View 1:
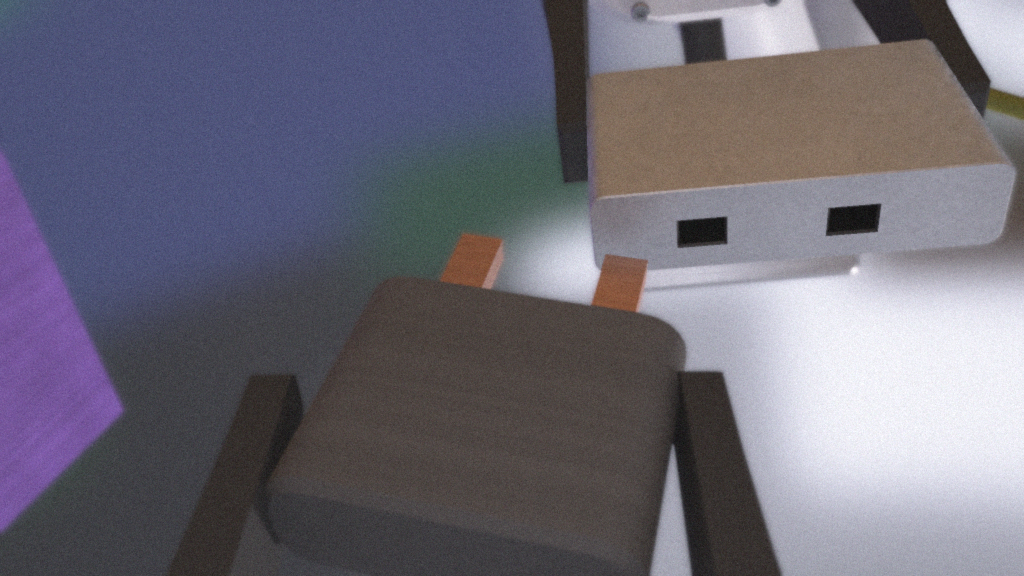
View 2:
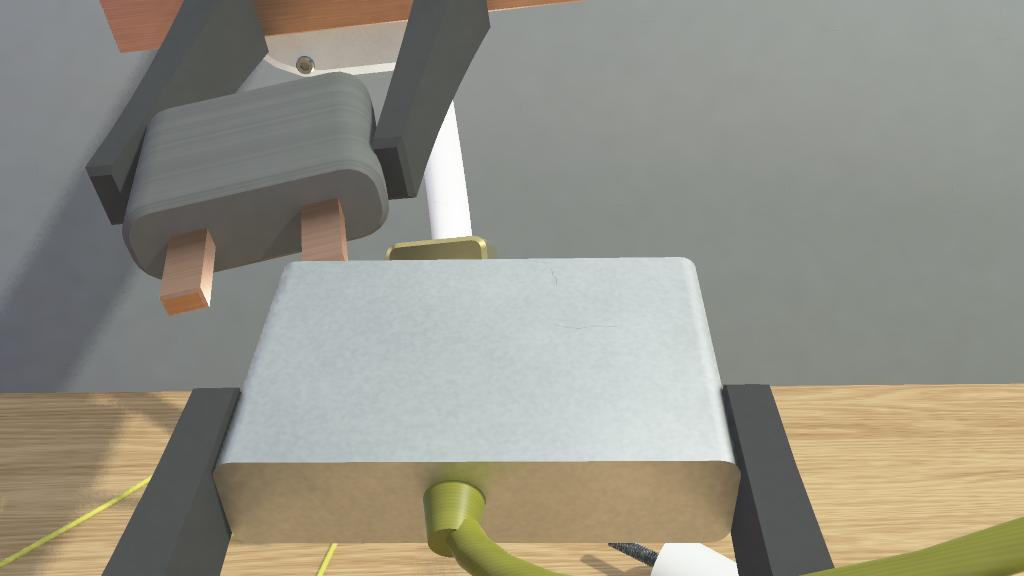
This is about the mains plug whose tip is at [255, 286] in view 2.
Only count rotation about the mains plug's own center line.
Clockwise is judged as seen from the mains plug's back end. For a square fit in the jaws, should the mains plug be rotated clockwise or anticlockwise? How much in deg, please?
1° anticlockwise
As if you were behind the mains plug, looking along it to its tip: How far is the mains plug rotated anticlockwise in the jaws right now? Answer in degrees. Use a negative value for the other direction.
-1
